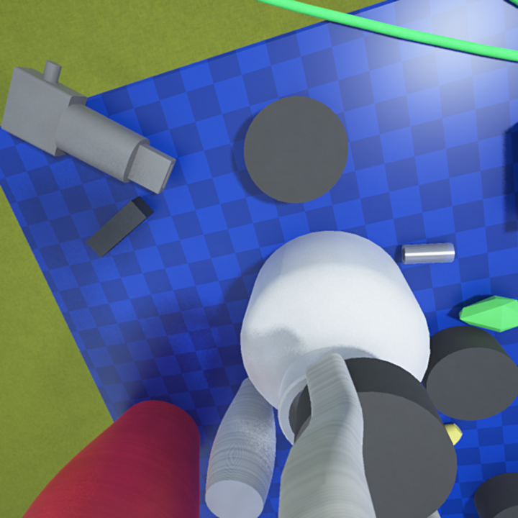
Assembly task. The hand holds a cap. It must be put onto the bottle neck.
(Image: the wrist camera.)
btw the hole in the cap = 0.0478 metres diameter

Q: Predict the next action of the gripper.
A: Tilt the cap's rear end 9 degrees farther from the camera, pivoting on its leading end. Move the cap 9.6 mm left and 3.1 mm farther from the camera. Then slide it straight on.
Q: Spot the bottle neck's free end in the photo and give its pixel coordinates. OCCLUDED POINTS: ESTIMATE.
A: (338, 419)
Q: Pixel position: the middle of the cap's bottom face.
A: (364, 419)
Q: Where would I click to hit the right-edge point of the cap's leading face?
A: (434, 415)
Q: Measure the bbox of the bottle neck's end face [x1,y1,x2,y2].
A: [280, 371, 398, 463]
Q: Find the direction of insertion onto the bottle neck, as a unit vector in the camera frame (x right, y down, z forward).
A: [0.12, -0.35, 0.93]
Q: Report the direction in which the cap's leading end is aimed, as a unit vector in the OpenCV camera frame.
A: [0.14, -0.21, 0.97]
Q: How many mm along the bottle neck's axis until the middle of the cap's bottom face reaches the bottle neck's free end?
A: 3.9 mm
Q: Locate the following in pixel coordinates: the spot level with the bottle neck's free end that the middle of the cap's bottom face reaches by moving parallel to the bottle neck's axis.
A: (362, 411)
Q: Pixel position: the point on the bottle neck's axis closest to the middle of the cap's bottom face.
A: (339, 427)
